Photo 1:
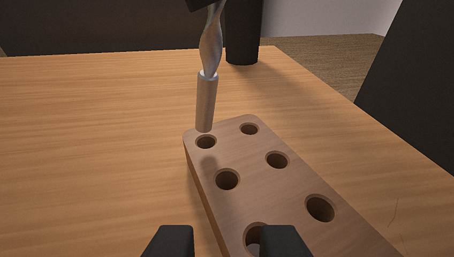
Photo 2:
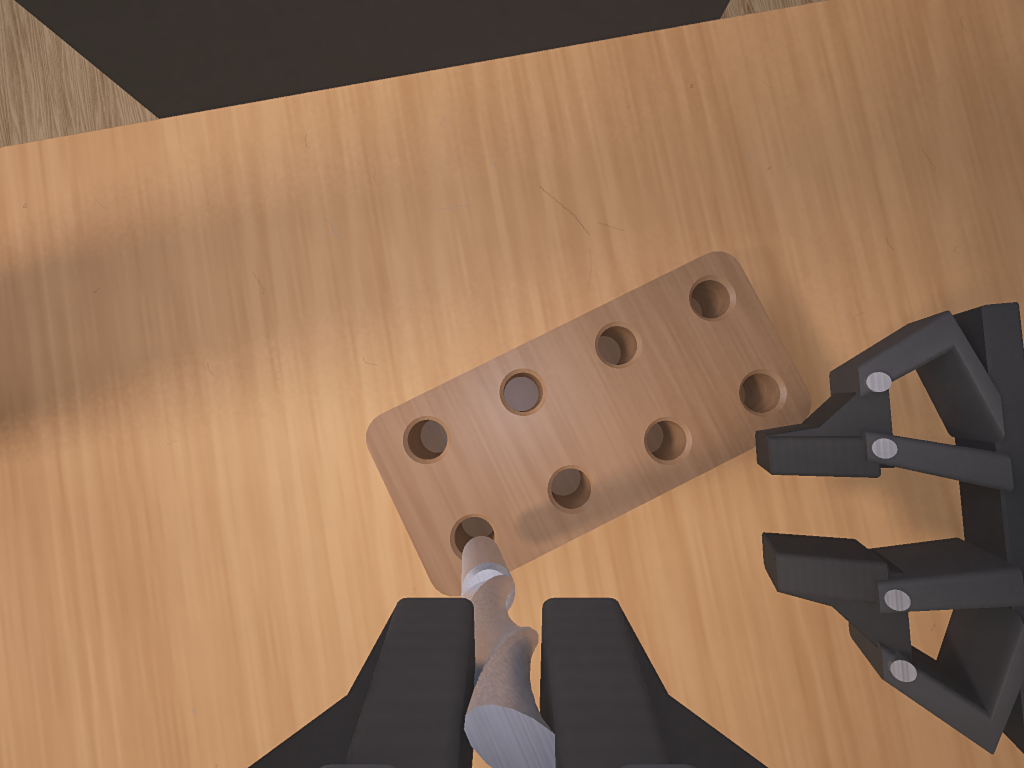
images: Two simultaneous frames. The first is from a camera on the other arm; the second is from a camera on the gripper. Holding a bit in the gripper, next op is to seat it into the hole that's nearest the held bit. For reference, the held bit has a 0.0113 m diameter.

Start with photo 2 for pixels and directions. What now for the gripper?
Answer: Tilt the bit's back end 4 degrees left and 10 degrees away from the camera, pivoting on its leading end. Move the bit 3.3 mm left. Then slide it straight in.

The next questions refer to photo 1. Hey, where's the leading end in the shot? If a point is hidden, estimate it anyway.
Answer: (203, 128)

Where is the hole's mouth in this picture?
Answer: (206, 141)

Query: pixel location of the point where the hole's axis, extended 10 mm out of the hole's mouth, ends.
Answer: (205, 130)

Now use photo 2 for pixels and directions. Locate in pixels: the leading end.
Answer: (481, 555)

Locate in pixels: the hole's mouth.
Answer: (474, 538)

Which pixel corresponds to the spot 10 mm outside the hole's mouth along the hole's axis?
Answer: (471, 548)

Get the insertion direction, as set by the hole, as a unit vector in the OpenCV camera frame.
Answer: [0.00, 0.06, 1.00]

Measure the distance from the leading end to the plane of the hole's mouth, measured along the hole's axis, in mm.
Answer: 14.6 mm

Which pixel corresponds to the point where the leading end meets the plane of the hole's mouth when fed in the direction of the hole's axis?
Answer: (483, 539)

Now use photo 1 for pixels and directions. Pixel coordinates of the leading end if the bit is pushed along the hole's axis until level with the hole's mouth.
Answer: (205, 144)

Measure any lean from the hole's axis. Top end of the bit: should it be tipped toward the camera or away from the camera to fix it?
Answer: away

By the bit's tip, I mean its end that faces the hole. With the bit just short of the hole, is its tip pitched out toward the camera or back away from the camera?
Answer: Back away from the camera
